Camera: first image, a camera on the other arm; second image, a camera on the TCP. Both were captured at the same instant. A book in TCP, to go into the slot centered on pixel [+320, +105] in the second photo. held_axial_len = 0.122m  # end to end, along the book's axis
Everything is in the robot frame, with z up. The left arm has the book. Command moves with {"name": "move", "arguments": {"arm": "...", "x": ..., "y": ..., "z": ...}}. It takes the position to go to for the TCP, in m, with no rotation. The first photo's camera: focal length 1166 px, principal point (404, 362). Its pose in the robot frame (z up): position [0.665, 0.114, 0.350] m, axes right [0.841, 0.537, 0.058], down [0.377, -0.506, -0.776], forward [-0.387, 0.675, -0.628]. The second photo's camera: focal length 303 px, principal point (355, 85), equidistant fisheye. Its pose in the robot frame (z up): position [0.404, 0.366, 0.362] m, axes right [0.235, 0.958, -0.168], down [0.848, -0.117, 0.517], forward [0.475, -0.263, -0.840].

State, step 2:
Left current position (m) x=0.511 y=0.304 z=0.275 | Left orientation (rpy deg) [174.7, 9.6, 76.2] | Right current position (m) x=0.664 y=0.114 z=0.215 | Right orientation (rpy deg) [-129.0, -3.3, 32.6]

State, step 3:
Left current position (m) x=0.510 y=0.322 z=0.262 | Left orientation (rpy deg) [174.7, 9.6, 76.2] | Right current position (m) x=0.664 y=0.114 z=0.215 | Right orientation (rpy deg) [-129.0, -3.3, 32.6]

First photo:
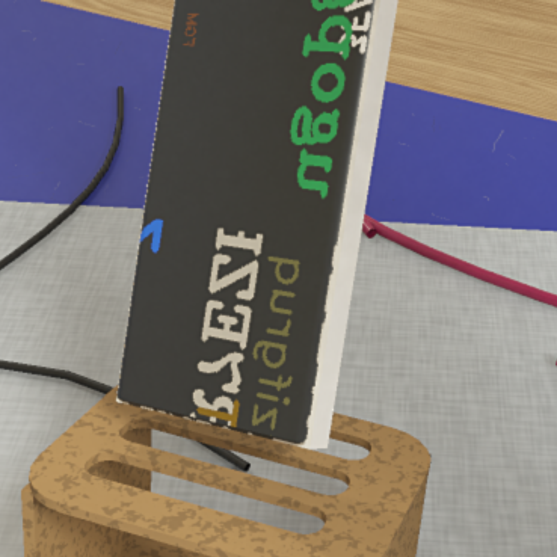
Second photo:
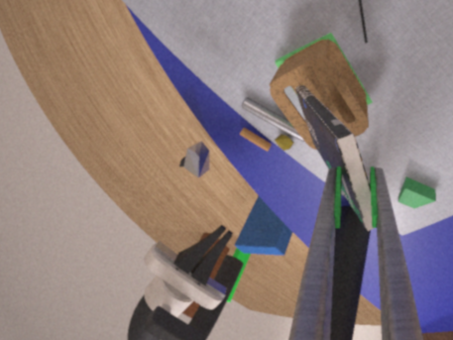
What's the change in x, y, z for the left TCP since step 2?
x=-0.001 y=0.018 z=-0.013
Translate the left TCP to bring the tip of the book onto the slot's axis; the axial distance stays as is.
{"name": "move", "arguments": {"arm": "left", "x": 0.509, "y": 0.330, "z": 0.260}}
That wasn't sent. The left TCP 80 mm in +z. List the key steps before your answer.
Now at x=0.510 y=0.322 z=0.262
Move by x=0.000 y=0.000 z=0.080
x: 0.510 + 0.000 = 0.510
y: 0.322 + 0.000 = 0.322
z: 0.262 + 0.080 = 0.342
So: {"name": "move", "arguments": {"arm": "left", "x": 0.510, "y": 0.322, "z": 0.342}}
